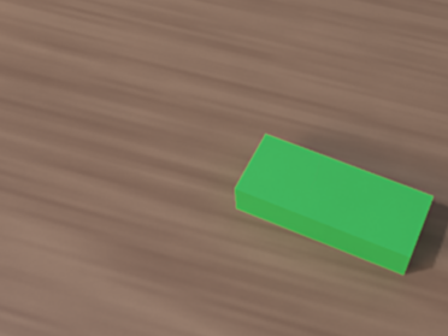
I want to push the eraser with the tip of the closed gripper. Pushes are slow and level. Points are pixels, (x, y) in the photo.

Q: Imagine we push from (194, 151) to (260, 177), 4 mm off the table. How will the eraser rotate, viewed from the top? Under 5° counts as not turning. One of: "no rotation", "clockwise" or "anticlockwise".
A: no rotation
